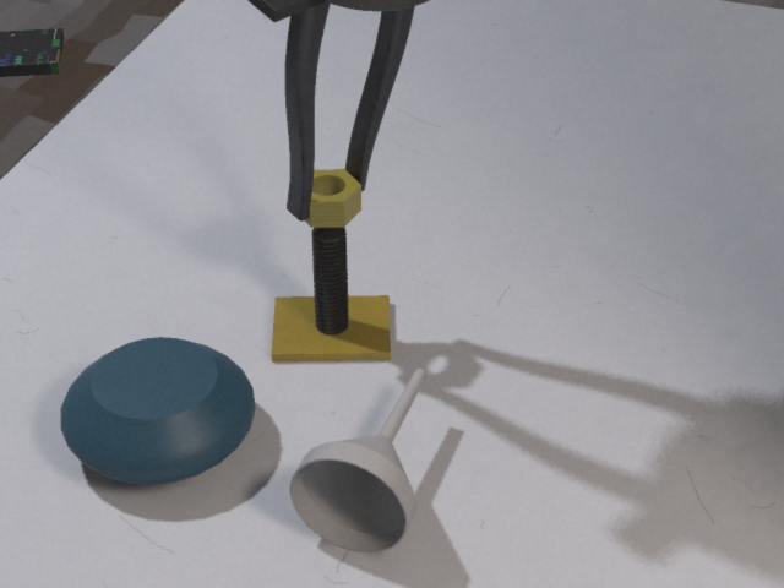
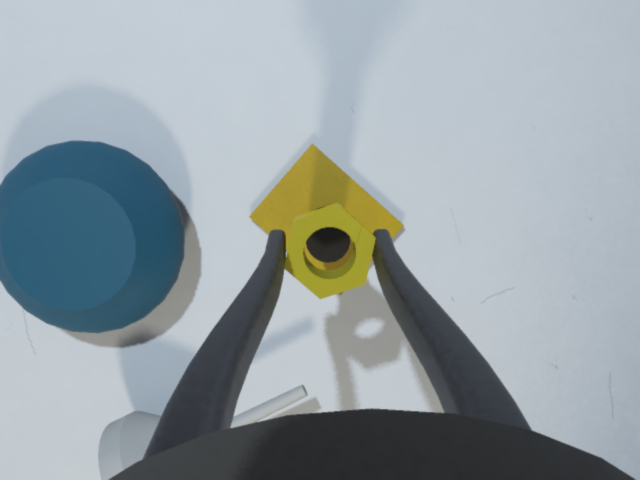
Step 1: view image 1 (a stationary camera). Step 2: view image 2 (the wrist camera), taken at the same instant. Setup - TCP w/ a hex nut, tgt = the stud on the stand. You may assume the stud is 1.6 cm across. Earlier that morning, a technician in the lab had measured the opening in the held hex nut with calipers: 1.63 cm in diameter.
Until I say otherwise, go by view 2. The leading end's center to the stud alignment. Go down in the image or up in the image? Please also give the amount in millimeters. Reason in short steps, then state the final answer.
Leading end at [328, 246], stud at [328, 241]
Gap along the axis ≈ 10.7 mm
Pushed straight on, it lands at [328, 241]
Its miss has a component of 0.2 px down in the image
Scale that way ≈ 2.83 px/mm
Offset = 0.2 / 2.83 = 0.1 mm
Final answer: Up, 0.1 mm
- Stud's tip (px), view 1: [328, 230]
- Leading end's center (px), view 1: [328, 211]
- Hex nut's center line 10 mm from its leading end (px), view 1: [327, 192]
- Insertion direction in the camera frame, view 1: [0.01, 0.79, 0.62]
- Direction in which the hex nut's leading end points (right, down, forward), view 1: [0.01, 0.79, 0.62]
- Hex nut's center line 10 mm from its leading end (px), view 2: [329, 251]
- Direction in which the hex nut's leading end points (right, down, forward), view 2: [0.00, -0.14, 0.99]
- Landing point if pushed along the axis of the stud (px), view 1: [329, 230]
